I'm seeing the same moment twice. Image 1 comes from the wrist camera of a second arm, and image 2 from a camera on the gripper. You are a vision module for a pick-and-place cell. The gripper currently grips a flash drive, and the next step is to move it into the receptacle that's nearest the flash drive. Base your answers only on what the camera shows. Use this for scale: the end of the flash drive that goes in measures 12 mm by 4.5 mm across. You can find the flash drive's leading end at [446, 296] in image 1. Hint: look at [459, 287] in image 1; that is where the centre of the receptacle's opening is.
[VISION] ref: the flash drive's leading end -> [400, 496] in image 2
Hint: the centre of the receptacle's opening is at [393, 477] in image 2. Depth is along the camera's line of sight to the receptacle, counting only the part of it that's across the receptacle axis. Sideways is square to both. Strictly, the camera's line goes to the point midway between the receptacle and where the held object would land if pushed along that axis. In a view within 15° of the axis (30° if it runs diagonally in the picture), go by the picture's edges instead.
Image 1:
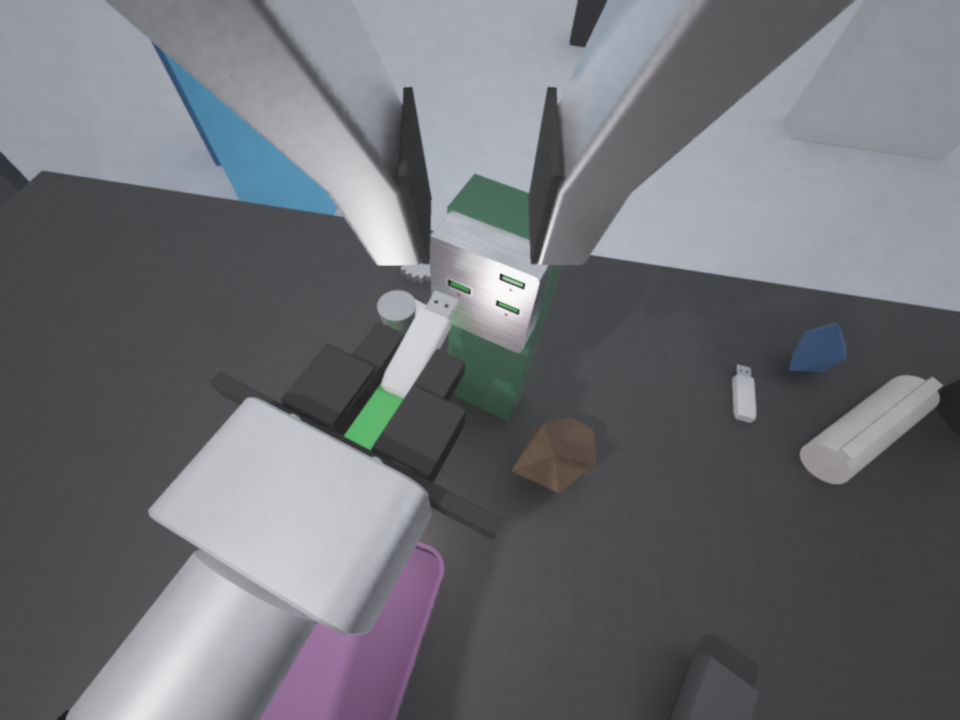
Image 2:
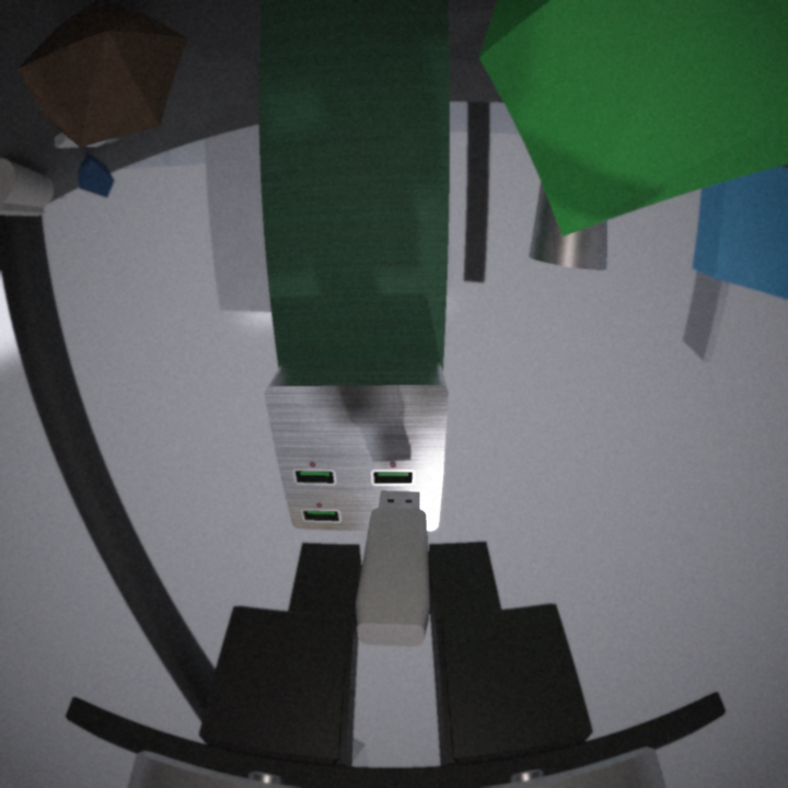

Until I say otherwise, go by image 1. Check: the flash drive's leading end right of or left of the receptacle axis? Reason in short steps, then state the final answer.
Leading end at [446, 296], receptacle at [459, 287]
Gap along the axis ≈ 8.4 mm
Pushed straight in, it lands at [455, 284]
Its miss has a component of 4.6 px left
Scale that way ≈ 2.1 px/mm
Offset = 4.6 / 2.1 = 2.2 mm
Final answer: Left

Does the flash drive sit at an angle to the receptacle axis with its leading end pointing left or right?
Left

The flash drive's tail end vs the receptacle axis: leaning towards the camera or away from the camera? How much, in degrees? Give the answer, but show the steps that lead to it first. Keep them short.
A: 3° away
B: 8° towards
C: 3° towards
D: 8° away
If it were straight, the flash drive would be seen about 56° from end-on
It's seen about 64° from end-on
Its tail end leans 64 - 56 = 8° away from the camera, so its leading end points towards the camera
Final answer: D
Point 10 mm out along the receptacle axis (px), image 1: [449, 301]
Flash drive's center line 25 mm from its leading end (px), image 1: [423, 340]
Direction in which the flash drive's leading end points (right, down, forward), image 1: [0.39, -0.85, 0.36]
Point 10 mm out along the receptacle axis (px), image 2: [393, 498]
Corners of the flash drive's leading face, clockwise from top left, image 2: [380, 489], [420, 490], [419, 502], [380, 501]
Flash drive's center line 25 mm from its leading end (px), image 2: [396, 550]
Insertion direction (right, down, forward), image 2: [-0.01, -0.47, 0.88]
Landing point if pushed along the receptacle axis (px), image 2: [399, 478]
